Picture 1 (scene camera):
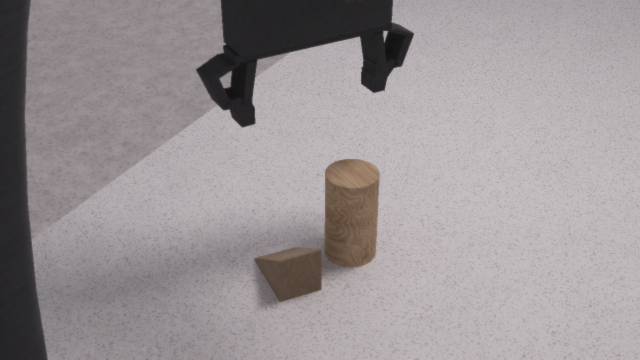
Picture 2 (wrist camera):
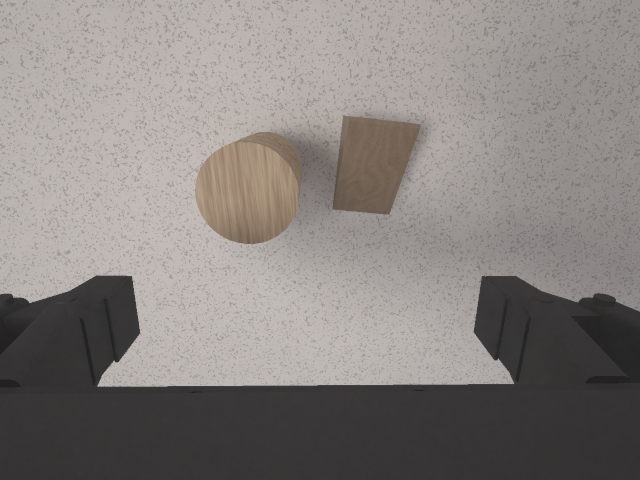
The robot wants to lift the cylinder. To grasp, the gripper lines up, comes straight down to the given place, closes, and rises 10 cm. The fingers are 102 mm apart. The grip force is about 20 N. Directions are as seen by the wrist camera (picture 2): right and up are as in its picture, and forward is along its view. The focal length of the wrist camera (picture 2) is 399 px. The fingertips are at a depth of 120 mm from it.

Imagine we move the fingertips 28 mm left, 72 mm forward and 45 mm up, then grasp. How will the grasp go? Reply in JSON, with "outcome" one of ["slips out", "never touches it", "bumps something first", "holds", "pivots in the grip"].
{"outcome": "holds"}

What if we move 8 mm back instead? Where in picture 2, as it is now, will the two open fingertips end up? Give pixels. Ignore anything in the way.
[122, 309] and [489, 308]

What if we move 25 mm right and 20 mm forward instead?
[235, 295] and [525, 295]

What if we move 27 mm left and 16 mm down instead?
[43, 360] and [386, 358]

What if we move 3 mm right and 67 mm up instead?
[146, 79] and [486, 84]

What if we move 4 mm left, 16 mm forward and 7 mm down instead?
[147, 316] and [447, 316]

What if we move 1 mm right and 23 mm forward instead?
[168, 294] and [454, 294]

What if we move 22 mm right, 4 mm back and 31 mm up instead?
[205, 197] and [556, 200]

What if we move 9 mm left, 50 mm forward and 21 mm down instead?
[170, 335] and [411, 334]
